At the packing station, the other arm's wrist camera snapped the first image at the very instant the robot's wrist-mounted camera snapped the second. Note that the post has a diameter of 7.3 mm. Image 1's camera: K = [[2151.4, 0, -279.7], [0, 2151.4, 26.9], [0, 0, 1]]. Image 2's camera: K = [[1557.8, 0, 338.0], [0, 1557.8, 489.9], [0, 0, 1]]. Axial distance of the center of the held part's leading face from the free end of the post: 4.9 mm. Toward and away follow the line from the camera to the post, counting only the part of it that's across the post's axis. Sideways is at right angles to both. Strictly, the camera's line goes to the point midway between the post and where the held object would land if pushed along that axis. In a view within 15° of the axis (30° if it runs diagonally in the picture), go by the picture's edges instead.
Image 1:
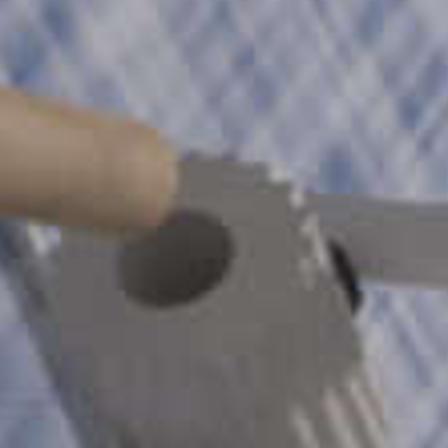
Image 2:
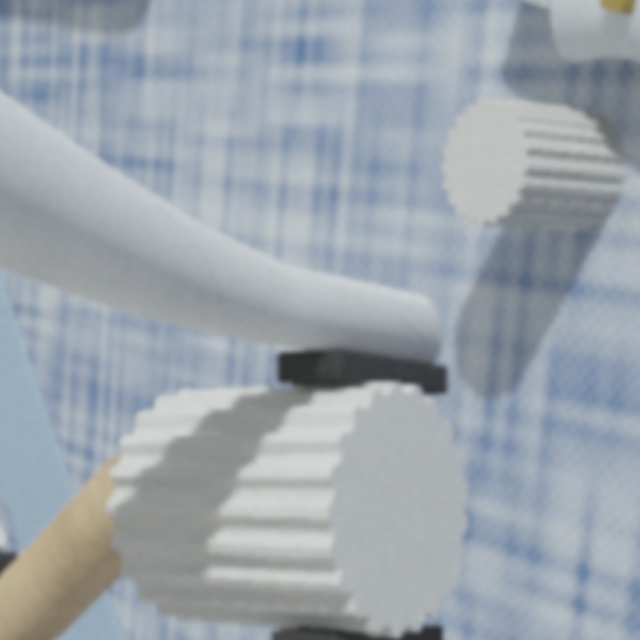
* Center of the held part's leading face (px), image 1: (173, 257)
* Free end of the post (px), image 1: (127, 180)
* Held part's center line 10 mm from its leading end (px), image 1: (220, 352)
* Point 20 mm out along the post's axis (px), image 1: (307, 221)
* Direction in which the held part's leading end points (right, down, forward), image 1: [-0.43, -0.67, -0.61]
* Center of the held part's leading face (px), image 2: (188, 505)
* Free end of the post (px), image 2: (140, 492)
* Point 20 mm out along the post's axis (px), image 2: (282, 345)
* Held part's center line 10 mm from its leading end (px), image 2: (293, 507)
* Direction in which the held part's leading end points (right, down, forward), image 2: [-0.81, -0.01, 0.59]
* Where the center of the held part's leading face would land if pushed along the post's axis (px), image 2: (155, 537)
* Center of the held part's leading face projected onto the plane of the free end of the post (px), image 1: (125, 248)

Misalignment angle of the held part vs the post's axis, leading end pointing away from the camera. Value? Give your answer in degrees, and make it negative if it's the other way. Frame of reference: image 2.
9

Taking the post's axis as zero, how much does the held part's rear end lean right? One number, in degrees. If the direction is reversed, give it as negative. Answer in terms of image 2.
32

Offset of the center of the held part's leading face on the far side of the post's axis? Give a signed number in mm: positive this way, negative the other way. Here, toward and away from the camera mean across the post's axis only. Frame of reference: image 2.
-2

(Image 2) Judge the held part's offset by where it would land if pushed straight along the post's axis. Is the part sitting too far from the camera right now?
No
